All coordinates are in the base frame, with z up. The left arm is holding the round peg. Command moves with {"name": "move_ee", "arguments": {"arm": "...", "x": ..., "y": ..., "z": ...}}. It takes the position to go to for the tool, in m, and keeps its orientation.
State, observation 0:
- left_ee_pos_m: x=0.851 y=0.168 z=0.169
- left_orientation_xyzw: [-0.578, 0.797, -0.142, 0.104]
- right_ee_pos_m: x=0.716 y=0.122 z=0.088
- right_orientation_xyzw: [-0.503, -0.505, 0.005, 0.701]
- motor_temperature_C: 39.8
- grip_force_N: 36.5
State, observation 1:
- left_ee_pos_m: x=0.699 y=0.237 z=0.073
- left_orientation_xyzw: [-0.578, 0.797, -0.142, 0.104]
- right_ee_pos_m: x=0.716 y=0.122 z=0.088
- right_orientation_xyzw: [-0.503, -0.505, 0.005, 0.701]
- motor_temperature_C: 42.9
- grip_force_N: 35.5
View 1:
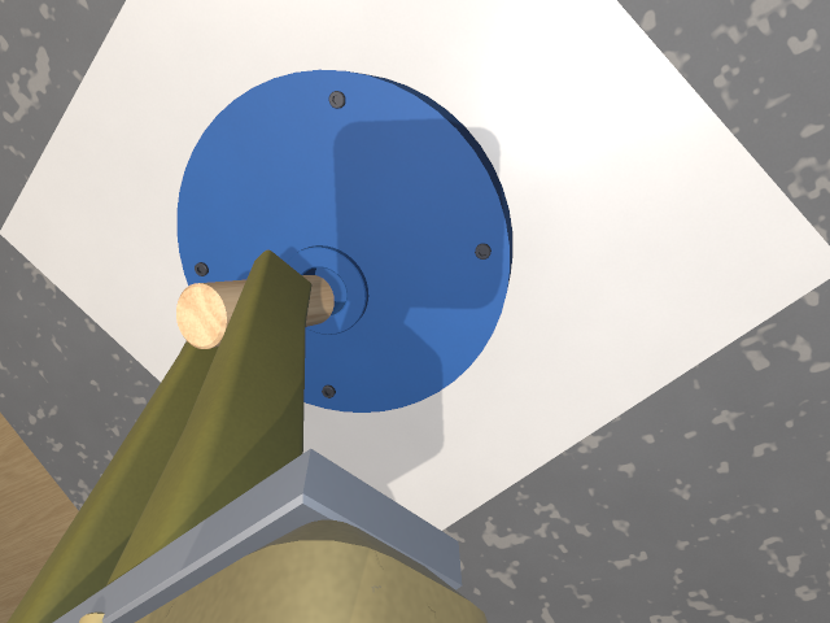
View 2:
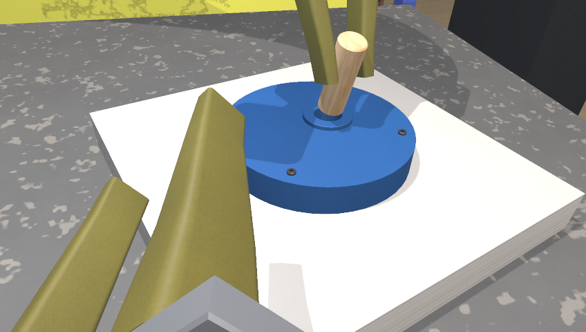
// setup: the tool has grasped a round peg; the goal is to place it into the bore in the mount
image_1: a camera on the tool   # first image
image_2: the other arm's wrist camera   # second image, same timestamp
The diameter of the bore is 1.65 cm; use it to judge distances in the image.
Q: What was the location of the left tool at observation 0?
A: x=0.851 y=0.168 z=0.169
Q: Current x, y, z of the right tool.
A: x=0.716 y=0.122 z=0.088
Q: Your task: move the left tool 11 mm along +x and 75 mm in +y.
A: {"name": "move_ee", "arguments": {"arm": "left", "x": 0.710, "y": 0.312, "z": 0.073}}
